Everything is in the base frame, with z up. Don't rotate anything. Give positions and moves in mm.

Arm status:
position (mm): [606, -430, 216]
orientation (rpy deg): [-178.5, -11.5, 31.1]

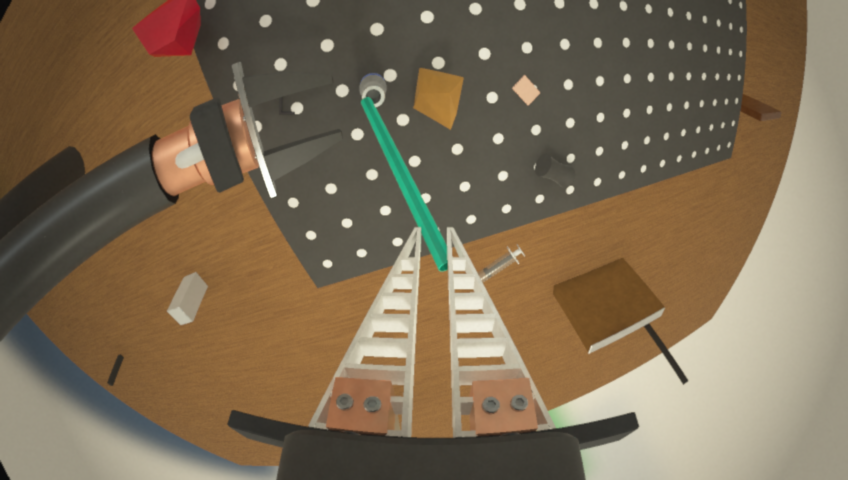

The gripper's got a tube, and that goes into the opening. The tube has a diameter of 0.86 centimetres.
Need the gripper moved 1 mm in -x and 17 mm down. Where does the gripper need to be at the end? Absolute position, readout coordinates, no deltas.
[605, -430, 199]
